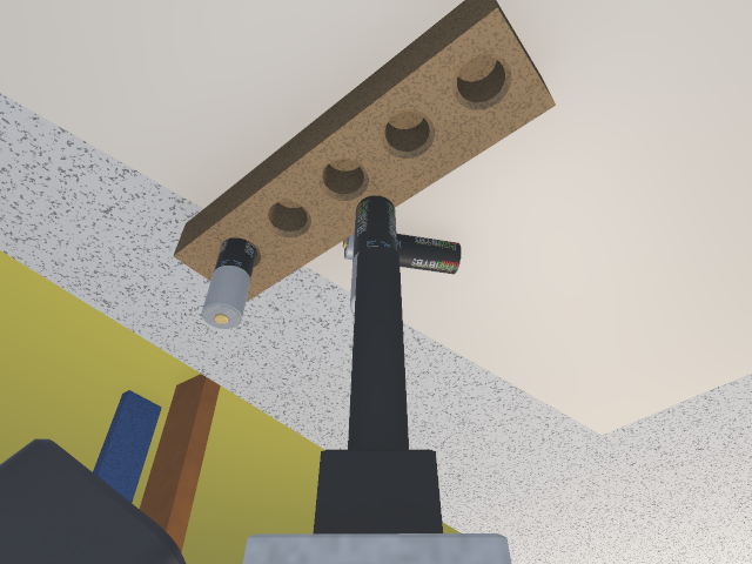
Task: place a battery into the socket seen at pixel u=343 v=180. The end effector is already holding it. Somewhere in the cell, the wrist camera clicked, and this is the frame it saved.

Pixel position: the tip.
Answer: x=375, y=211

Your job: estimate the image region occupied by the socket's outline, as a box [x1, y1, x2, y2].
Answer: [322, 162, 364, 197]

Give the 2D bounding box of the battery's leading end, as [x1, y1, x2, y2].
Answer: [355, 194, 395, 228]

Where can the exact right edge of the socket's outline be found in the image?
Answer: x=364, y=180

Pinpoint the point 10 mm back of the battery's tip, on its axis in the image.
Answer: x=375, y=227

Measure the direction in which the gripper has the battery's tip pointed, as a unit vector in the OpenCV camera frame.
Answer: [0.00, -0.65, 0.76]

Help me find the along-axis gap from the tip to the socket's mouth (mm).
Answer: 7.5

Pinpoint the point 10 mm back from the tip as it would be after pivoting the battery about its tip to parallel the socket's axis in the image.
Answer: x=375, y=230

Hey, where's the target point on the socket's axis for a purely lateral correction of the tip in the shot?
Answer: x=342, y=192

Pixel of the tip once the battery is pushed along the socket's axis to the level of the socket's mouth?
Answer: x=375, y=199

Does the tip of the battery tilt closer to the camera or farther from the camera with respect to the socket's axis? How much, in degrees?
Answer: 6° farther

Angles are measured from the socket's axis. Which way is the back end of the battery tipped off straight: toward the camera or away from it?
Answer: The back end is tipped toward the camera.

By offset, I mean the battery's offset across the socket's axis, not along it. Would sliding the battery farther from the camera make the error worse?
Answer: Yes

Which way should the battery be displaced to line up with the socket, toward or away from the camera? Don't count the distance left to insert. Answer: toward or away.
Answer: toward
